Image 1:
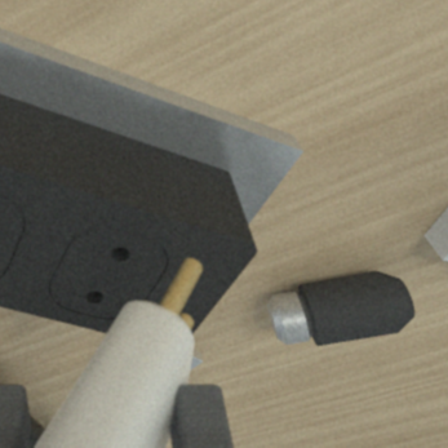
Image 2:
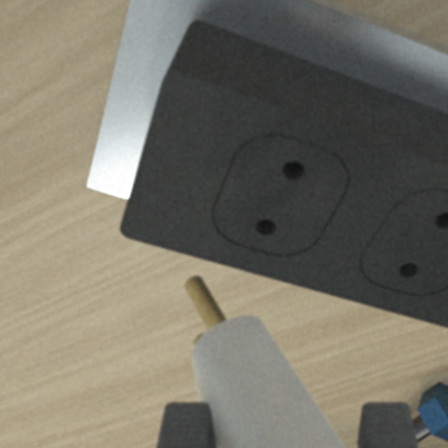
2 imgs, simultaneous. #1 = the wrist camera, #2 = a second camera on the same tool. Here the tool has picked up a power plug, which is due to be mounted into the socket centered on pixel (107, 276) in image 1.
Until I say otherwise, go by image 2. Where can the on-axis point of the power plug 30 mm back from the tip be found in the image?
(255, 420)
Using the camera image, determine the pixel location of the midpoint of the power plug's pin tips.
(197, 311)
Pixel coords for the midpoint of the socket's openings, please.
(278, 200)
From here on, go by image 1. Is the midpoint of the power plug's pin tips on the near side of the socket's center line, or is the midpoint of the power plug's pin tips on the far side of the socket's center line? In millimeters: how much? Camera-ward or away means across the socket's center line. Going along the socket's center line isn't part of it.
near side, 14.7 mm
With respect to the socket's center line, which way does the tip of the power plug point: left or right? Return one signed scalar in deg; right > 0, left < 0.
30
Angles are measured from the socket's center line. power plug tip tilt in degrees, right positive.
30
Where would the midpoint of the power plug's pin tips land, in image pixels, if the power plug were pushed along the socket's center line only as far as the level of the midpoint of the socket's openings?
(178, 232)
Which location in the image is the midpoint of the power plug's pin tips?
(189, 292)
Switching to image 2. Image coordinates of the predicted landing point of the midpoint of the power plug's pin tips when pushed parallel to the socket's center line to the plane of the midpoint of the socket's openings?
(208, 250)
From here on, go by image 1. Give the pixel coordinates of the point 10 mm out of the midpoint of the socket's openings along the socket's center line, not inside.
(107, 305)
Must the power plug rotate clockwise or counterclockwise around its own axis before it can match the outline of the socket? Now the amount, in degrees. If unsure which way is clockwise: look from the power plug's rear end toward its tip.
clockwise, 22°
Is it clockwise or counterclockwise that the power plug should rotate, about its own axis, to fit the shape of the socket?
clockwise
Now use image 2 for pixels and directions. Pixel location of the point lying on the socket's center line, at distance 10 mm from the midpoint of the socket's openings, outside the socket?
(278, 227)
